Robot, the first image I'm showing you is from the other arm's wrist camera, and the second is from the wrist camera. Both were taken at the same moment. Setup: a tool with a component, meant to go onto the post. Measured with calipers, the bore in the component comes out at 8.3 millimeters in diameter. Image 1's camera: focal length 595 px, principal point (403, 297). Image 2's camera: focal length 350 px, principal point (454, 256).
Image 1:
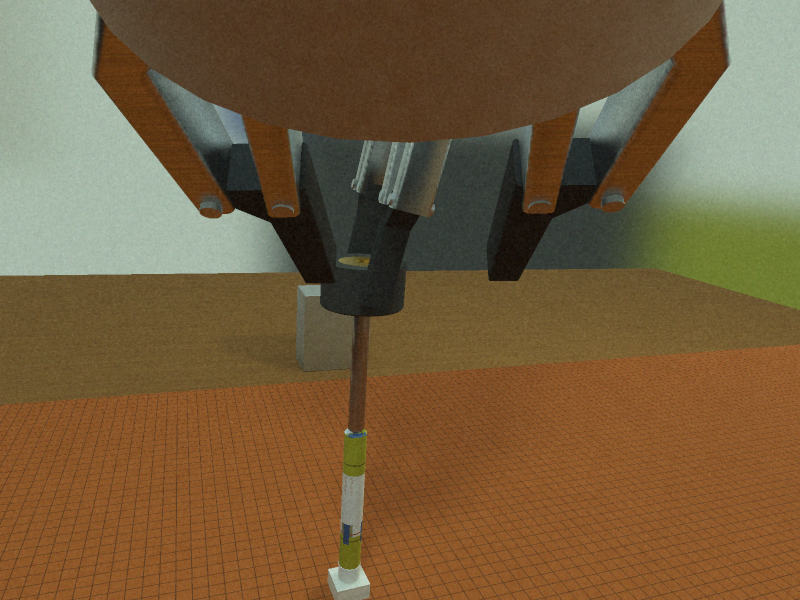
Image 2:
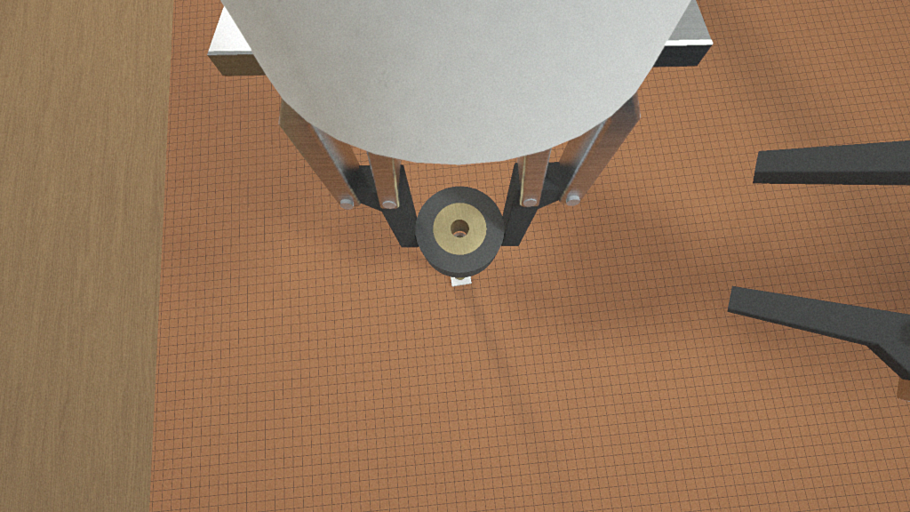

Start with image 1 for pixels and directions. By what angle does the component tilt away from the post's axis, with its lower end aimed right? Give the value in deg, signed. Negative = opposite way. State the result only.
0

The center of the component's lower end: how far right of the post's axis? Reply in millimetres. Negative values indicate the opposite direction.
0.0

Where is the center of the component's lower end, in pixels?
(362, 305)

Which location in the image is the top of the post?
(361, 307)

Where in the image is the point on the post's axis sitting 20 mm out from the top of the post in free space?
(363, 266)

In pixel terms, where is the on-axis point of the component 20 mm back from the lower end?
(364, 263)

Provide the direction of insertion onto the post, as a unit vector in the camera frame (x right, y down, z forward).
[-0.06, 0.97, 0.25]

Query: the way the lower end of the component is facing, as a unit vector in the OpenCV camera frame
[-0.06, 0.97, 0.25]

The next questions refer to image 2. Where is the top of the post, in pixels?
(459, 239)

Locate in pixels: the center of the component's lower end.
(459, 239)

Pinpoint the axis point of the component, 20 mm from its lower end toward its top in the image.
(459, 229)

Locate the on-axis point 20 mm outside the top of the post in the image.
(459, 229)

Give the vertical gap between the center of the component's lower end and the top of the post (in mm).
1.2 mm

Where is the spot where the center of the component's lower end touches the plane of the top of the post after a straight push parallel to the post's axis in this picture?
(459, 239)

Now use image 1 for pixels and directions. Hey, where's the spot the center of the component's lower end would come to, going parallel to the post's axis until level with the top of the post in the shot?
(361, 307)
